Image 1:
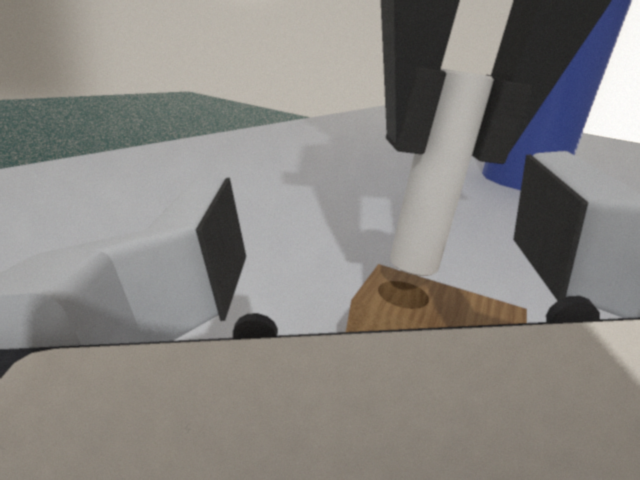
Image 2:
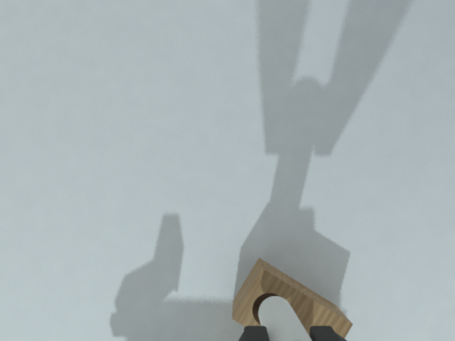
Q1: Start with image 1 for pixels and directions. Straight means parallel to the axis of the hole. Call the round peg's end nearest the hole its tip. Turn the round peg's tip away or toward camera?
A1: away
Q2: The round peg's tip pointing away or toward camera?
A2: toward
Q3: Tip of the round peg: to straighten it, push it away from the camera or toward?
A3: Away
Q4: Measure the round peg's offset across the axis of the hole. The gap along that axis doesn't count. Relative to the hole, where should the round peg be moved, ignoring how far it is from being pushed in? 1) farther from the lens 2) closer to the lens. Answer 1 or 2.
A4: 2
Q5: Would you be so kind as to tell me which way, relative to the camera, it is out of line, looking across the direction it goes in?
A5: Away from the camera
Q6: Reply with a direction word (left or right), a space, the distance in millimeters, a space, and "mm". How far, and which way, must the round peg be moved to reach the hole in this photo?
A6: left 1.1 mm
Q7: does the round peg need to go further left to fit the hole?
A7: yes
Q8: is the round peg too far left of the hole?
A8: no
